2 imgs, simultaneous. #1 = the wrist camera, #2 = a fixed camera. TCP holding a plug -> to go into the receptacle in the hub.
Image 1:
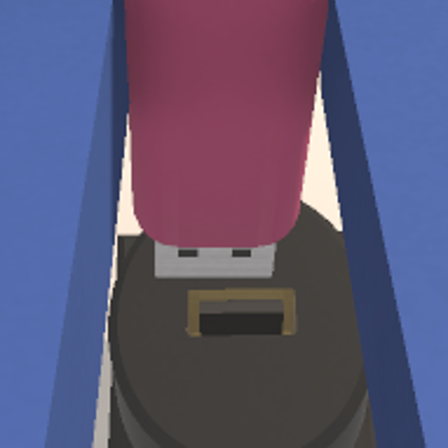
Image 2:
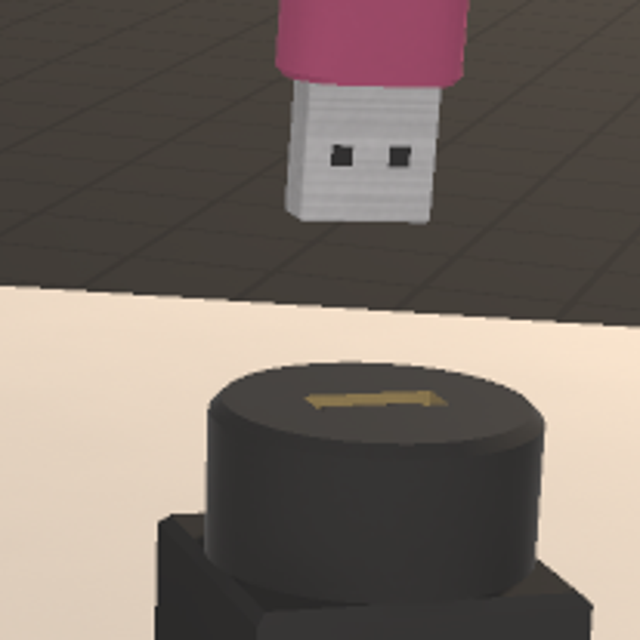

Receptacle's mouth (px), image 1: (241, 311)
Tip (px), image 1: (213, 254)
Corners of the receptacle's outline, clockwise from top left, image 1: (187, 290), (294, 288), (297, 334), (187, 336)
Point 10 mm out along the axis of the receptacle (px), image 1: (241, 272)
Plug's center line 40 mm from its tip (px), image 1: (224, 36)
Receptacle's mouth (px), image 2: (375, 400)
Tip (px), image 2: (357, 216)
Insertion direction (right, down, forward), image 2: [-0.05, 0.92, 0.40]
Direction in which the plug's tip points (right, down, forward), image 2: [-0.08, 0.92, 0.39]
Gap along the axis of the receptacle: 16.9 mm
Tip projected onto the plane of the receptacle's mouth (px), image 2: (348, 404)
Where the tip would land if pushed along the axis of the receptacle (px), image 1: (215, 322)
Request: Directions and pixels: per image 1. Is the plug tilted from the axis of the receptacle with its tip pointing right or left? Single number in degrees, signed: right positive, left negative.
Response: -2.1
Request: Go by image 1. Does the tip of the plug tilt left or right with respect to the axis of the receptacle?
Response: Left
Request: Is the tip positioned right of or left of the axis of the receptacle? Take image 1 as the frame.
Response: Left
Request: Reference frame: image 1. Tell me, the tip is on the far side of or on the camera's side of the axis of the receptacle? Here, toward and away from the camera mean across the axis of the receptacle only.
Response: Camera's side
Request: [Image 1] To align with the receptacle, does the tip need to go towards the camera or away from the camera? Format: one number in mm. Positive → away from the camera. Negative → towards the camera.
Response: 1.1
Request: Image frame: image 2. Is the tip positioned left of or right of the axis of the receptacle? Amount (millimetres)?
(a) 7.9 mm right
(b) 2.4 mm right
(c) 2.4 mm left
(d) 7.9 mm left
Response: c
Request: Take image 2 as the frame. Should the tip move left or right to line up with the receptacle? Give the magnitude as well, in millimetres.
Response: Right, 2.4 mm
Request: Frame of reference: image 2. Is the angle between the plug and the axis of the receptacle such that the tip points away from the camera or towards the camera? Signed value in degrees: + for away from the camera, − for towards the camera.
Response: -0.8
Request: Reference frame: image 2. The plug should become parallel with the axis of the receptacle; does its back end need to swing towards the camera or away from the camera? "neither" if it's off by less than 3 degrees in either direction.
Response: neither
